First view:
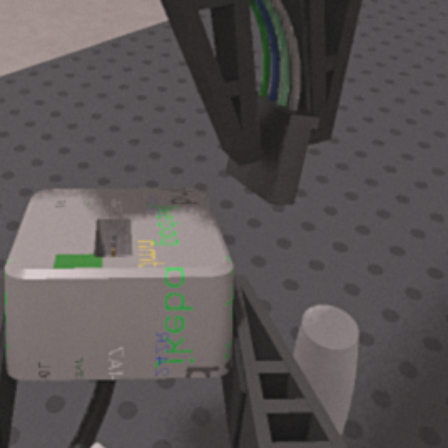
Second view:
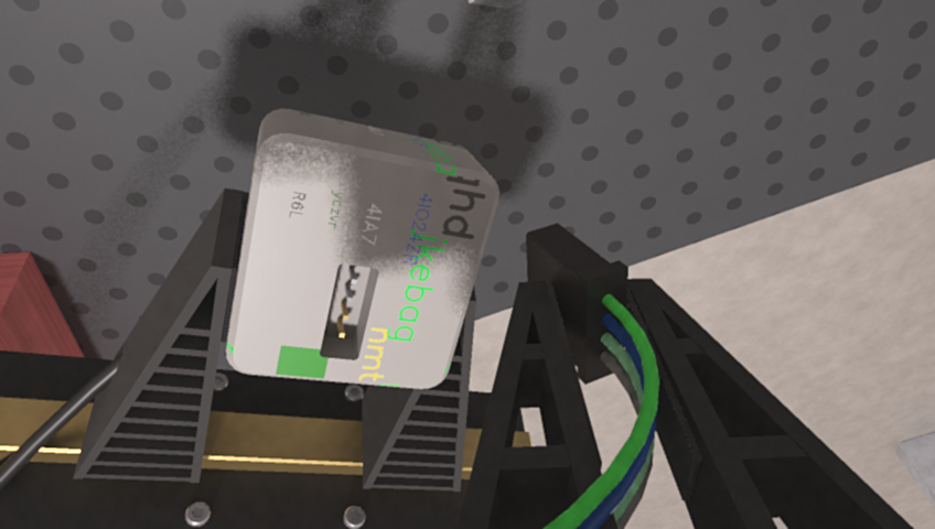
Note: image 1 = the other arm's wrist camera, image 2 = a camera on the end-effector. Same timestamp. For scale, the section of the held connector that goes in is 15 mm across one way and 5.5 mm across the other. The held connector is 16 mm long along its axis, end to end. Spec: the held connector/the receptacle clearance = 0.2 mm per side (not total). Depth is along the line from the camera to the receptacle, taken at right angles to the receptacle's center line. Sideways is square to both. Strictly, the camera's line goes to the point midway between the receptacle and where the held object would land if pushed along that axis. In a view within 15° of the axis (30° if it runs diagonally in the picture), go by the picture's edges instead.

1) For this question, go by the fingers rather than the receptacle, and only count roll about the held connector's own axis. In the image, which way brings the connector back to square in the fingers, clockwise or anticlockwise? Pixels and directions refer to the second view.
clockwise
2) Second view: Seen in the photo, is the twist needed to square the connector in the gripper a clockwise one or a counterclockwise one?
It's a clockwise twist.
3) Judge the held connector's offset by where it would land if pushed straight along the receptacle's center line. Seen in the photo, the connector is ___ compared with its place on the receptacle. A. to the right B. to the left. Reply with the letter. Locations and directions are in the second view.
A
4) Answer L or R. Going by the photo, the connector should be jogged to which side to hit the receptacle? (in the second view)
L
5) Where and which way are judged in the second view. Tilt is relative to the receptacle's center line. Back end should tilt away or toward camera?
toward
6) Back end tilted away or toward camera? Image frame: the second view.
away
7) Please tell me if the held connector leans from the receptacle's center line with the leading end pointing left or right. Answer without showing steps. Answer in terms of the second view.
left
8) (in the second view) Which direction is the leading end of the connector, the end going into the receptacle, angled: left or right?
left
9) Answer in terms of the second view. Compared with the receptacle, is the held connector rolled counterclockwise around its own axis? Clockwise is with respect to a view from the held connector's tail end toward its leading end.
yes
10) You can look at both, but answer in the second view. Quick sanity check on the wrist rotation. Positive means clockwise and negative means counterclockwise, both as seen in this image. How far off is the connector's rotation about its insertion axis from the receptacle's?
-22°
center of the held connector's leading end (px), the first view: (258, 187)
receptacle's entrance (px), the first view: (113, 236)
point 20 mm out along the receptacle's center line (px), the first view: (113, 113)
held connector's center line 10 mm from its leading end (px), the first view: (270, 134)
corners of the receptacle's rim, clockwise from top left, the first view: (96, 218), (130, 218), (132, 256), (93, 257)
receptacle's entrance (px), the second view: (348, 313)
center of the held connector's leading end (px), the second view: (542, 271)
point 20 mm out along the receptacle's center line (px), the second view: (363, 393)
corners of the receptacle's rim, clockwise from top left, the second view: (338, 263), (379, 269), (358, 360), (318, 356)
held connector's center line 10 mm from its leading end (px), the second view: (580, 305)
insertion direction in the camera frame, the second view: [-0.24, -0.41, 0.88]
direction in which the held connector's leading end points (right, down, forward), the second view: [-0.42, -0.45, 0.79]
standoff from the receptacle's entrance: 3.5 mm
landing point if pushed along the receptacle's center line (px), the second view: (534, 261)
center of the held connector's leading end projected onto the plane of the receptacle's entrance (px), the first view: (257, 207)
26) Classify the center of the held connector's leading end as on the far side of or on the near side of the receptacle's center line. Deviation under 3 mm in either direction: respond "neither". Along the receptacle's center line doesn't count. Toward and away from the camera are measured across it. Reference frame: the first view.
far side
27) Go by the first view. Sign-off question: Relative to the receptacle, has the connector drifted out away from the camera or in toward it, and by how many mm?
Out away from the camera, 15.2 mm
